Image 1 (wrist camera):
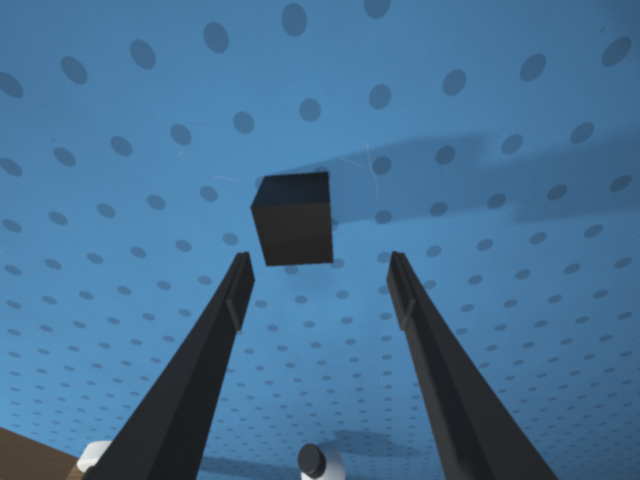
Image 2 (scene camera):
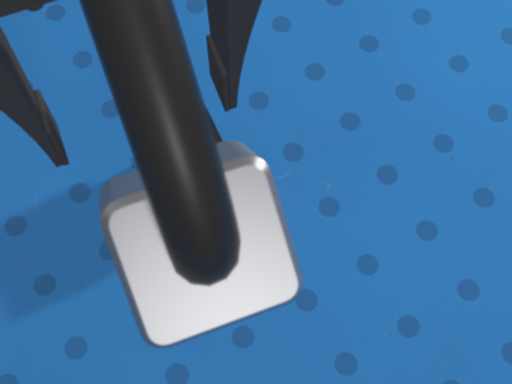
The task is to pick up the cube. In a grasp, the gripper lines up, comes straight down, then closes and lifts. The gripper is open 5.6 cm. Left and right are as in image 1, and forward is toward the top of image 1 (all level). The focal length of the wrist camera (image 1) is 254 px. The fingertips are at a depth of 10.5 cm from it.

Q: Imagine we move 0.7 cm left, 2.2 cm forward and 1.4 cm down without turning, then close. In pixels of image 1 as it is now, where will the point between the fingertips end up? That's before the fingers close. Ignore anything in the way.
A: (304, 202)

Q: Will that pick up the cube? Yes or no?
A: Yes
